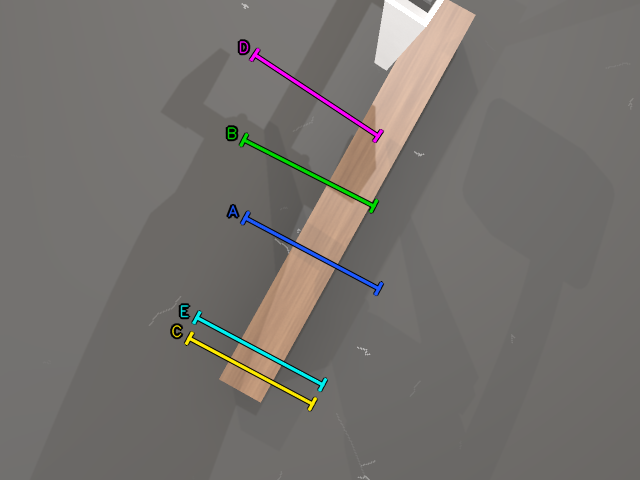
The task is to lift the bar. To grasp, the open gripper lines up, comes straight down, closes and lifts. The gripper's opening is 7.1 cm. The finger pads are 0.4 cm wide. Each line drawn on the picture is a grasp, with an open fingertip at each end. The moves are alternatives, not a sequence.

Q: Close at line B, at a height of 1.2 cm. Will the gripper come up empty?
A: No.

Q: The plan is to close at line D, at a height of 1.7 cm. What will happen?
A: A finger hits the bar on the way in.
